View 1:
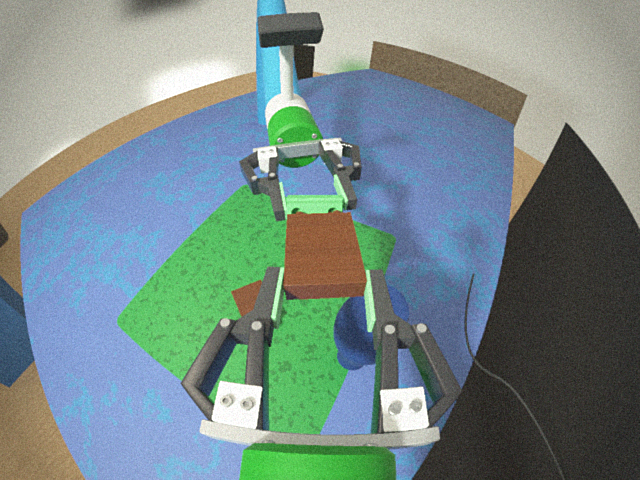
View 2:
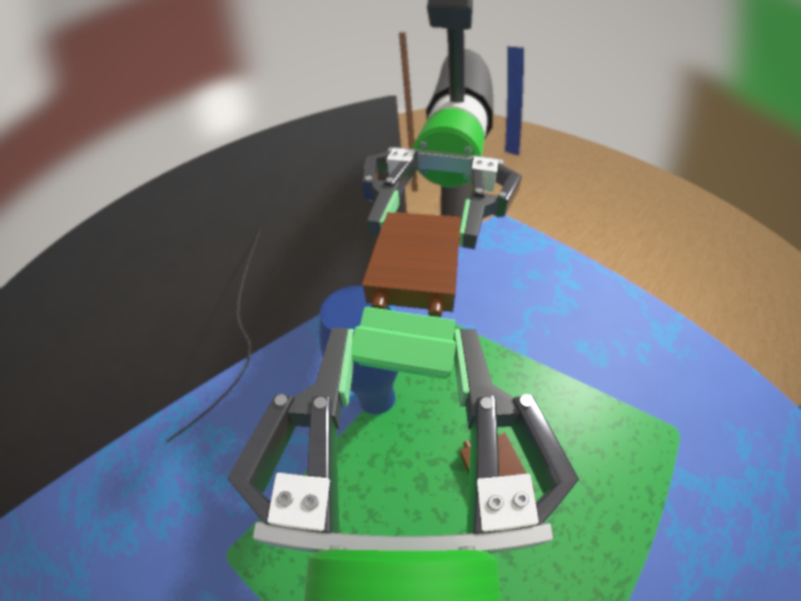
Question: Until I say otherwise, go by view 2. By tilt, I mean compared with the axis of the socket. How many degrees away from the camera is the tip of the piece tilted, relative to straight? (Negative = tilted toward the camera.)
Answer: -21°
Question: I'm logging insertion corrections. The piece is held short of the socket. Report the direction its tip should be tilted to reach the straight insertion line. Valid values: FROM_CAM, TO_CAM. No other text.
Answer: FROM_CAM
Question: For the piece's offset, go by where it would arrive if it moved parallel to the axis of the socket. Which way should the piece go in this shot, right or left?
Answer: It should go right.
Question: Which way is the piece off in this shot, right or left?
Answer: It's off to the left.
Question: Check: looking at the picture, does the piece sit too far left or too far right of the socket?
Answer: Too far left
